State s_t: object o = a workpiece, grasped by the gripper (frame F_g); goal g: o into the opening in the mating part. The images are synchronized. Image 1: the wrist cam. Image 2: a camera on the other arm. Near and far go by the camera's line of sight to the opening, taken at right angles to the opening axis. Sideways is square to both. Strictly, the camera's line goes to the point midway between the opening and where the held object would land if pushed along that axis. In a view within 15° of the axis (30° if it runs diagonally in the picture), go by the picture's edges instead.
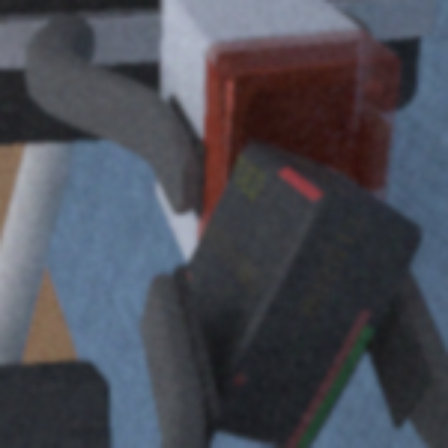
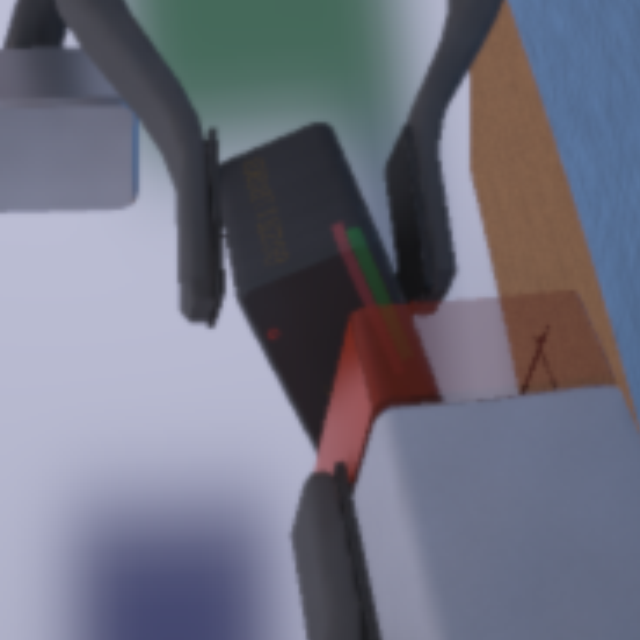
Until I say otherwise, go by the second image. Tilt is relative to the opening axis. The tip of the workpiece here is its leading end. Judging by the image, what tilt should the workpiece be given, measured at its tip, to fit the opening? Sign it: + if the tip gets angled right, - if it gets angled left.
-2°
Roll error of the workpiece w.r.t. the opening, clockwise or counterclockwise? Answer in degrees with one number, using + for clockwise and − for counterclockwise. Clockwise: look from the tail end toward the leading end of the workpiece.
26
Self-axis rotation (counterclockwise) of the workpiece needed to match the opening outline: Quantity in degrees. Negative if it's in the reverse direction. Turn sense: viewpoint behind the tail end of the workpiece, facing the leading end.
26
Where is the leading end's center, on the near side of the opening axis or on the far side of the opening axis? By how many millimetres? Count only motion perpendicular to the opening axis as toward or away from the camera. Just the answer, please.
8 mm to the near side
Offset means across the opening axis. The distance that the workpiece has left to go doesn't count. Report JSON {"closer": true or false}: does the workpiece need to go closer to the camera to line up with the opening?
{"closer": false}
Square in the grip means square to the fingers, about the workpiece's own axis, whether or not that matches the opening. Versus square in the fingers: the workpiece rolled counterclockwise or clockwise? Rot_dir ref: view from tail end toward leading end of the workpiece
Clockwise
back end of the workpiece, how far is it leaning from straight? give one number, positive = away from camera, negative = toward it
+10°
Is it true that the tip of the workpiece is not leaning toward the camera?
No
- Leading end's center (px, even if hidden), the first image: [247, 256]
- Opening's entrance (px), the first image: [308, 198]
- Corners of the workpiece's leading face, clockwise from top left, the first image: [249, 142], [338, 175], [242, 362], [153, 334]
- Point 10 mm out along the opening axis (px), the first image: [332, 231]
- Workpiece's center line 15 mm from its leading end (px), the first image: [284, 296]
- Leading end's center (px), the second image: [349, 364]
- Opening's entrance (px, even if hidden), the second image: [431, 420]
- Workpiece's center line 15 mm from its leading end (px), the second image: [326, 285]
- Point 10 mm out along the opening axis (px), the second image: [413, 354]
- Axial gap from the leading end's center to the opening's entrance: 4 mm
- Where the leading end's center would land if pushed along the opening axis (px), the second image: [356, 395]
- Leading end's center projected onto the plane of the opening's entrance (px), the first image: [238, 241]
